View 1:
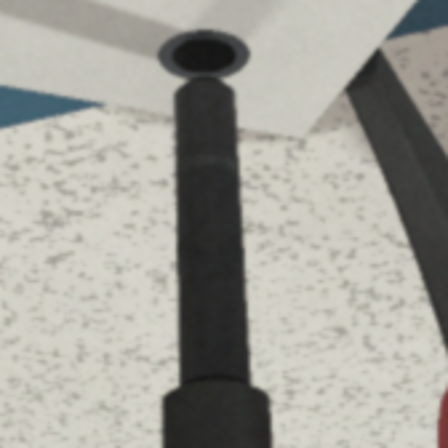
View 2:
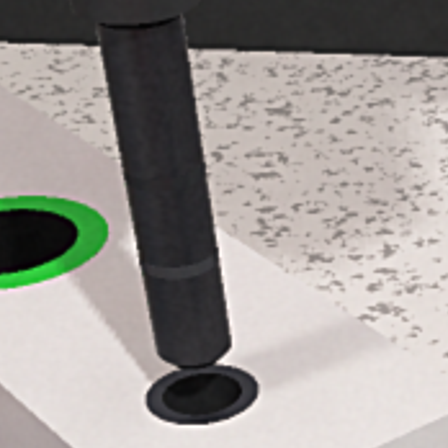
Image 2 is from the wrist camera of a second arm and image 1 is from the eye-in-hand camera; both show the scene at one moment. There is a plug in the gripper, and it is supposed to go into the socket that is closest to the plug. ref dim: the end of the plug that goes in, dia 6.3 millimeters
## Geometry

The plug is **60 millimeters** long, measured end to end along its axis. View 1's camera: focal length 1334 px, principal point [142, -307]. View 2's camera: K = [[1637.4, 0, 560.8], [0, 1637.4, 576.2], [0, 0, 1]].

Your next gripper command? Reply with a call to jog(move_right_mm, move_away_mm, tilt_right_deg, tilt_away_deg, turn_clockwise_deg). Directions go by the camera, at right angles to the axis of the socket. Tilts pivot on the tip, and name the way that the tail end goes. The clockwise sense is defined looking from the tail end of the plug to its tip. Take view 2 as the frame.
jog(0.0, -0.1, 0, 0, 0)
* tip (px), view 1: [204, 87]
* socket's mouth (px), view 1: [203, 55]
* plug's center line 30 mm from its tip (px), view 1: [215, 401]
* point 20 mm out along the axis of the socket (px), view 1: [211, 243]
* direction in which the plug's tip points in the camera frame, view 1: [0.00, -0.68, 0.73]
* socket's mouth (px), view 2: [202, 394]
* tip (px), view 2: [195, 355]
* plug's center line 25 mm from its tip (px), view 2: [147, 67]
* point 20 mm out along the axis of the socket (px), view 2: [166, 177]
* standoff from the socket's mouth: 4 mm
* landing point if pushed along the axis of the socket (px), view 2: [202, 393]
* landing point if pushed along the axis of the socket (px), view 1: [203, 55]
